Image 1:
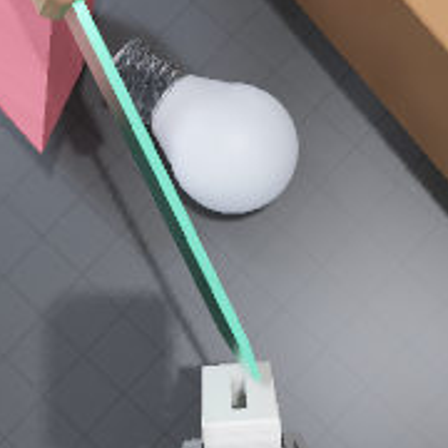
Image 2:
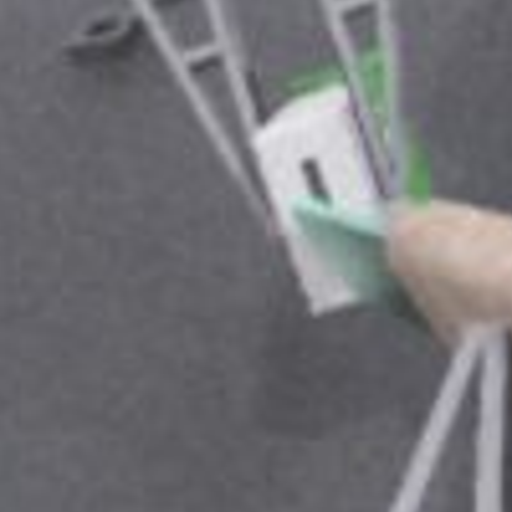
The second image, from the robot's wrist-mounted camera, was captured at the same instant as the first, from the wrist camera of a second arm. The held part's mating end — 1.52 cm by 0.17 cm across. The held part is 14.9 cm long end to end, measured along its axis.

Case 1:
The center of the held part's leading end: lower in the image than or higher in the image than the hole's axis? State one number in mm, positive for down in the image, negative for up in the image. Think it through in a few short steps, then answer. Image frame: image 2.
Leading end at [313, 240], hole at [325, 213]
Gap along the axis ≈ 1.5 mm
Pushed straight in, it lands at [314, 238]
Its miss has a component of 25.1 px down in the image
Scale that way ≈ 7.15 px/mm
Offset = 25.1 / 7.15 = 3.5 mm
Answer: 3.5
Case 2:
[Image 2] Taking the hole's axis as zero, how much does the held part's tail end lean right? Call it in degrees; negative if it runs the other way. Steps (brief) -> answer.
Leading end at [313, 240]
50 mm back along its center line: [413, 281]
If it were straight, that would be at [259, 331]
The difference has a component of 151.1 px right
At about 8.92 px/mm, that's 151.1 / 8.92 = 16.9 mm
Its tail end leans asin(16.9 / 50) = 20° that way, so its leading end points left
Answer: 20
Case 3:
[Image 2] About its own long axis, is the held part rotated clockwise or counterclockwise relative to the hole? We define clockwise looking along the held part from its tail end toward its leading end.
Counterclockwise
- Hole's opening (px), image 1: [238, 390]
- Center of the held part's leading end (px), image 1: [251, 374]
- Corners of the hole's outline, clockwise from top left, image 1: [229, 373], [244, 372], [247, 408], [231, 409]
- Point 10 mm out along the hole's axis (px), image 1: [233, 335]
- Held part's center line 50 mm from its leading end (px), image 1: [125, 116]
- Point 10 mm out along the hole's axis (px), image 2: [317, 227]
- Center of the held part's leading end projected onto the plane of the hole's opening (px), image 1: [252, 382]
